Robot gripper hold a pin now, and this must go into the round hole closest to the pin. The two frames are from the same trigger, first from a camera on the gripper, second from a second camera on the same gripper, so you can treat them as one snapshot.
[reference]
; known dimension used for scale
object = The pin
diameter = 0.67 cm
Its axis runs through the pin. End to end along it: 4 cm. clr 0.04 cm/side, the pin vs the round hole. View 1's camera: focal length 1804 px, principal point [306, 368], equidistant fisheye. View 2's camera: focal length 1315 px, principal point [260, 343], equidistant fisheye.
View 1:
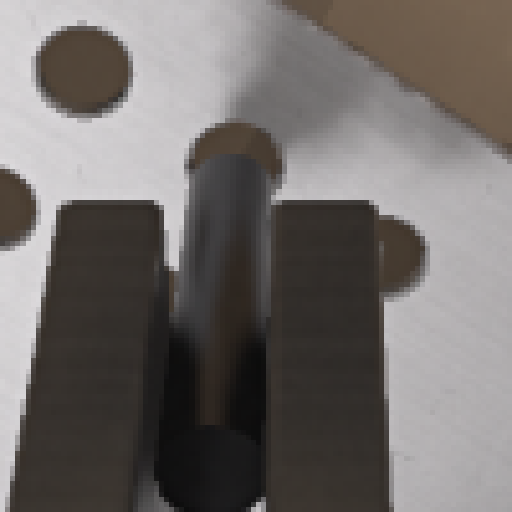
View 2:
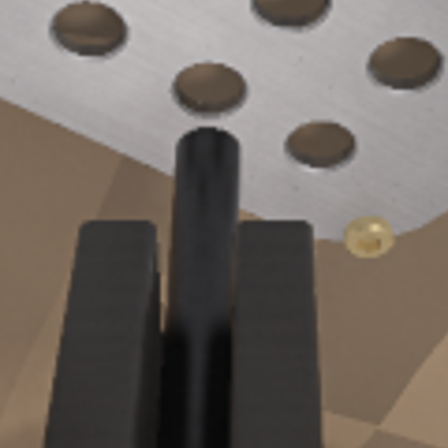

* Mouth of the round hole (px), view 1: [235, 167]
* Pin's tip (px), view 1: [231, 192]
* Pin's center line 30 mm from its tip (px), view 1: [217, 388]
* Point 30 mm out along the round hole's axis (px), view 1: [220, 352]
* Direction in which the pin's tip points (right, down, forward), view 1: [-0.01, -0.49, 0.87]
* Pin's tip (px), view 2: [208, 149]
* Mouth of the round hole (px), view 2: [209, 91]
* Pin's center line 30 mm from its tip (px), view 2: [197, 397]
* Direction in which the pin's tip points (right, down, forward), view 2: [0.01, -0.81, 0.58]
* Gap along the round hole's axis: 7.5 mm
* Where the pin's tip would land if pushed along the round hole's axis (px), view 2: [210, 99]
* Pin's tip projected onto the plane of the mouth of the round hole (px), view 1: [234, 153]

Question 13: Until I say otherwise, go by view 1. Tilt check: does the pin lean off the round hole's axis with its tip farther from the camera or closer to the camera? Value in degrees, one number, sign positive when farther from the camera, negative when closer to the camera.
1

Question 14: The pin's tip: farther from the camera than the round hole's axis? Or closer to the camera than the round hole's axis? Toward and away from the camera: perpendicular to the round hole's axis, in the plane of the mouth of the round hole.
Closer

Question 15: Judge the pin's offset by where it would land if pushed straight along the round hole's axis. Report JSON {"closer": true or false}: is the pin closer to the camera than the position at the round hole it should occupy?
{"closer": true}
